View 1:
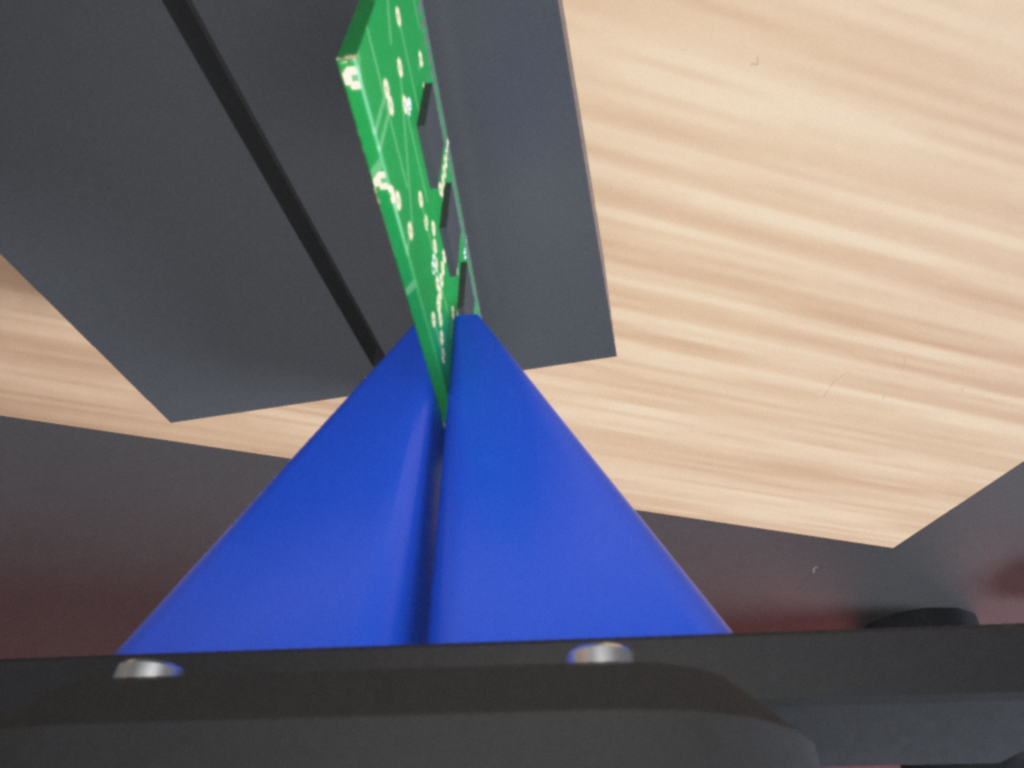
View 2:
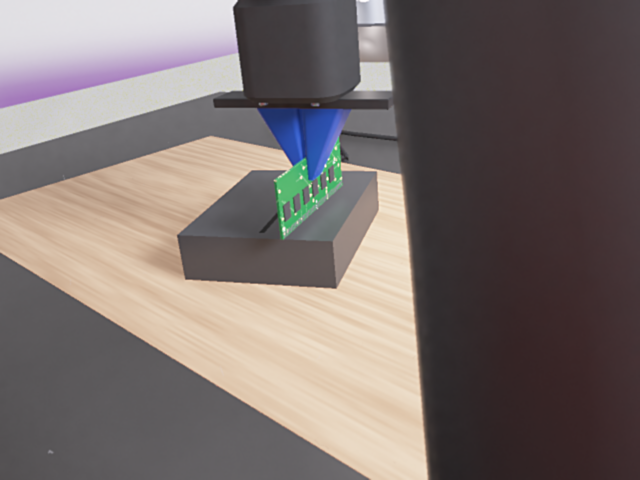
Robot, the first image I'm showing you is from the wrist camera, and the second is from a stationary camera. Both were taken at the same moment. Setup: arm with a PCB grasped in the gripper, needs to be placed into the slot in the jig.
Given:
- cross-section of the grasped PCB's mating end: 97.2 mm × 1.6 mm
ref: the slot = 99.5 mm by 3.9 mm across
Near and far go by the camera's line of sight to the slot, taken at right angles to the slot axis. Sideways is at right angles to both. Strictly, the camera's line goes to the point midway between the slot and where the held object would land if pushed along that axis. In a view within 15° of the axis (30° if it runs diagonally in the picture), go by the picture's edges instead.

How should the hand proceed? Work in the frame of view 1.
Turn the PCB 7° counterclockwise, as seen from its back end. Move the PCB 34 mm left and 2 mm closer to the camera. Then guide it straight in.
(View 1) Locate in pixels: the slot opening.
[266, 161]
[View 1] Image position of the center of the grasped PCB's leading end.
[464, 249]
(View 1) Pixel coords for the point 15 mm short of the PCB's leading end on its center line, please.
[459, 310]
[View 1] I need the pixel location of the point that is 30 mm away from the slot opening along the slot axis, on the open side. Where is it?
[210, 287]
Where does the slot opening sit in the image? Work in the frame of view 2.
[286, 204]
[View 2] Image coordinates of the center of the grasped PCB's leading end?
[314, 210]
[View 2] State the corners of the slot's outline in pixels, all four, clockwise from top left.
[304, 181], [309, 181], [264, 232], [258, 232]
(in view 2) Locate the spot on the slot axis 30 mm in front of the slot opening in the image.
[281, 163]
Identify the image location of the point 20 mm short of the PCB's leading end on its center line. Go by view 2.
[311, 181]
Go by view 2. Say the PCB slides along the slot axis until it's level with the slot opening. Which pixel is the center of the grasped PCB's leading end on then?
[315, 216]
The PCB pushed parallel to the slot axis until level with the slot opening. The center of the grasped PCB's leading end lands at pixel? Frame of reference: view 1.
[465, 232]
